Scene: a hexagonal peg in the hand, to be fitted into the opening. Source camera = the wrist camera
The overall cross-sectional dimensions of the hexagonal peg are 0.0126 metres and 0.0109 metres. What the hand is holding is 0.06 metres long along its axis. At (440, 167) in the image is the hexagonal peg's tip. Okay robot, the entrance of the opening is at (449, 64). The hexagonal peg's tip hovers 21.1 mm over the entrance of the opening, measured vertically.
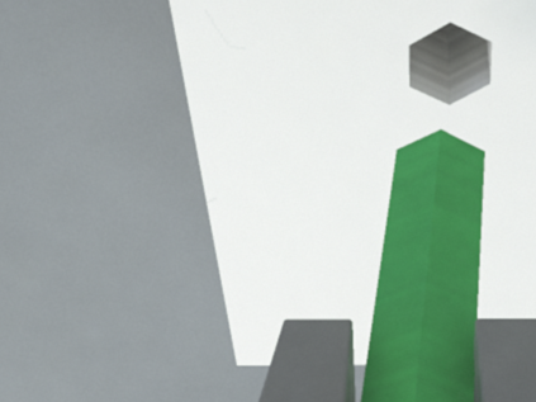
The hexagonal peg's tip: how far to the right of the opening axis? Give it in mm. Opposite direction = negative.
-1.6
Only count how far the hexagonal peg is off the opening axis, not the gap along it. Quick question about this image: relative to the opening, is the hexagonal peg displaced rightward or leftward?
It's displaced leftward.
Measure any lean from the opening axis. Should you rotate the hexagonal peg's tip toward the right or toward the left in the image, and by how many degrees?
Toward the left, 3.8°
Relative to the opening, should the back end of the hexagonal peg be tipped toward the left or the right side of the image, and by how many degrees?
Toward the right side, 3.8 degrees
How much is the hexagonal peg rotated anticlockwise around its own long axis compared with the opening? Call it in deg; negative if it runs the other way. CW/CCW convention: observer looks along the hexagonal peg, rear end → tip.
-0.7
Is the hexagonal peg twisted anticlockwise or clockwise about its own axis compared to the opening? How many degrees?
clockwise, 0.7°
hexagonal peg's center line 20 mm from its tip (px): (430, 272)
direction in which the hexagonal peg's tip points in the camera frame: [0.16, -0.71, 0.69]
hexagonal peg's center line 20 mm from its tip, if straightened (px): (442, 272)
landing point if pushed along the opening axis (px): (438, 77)
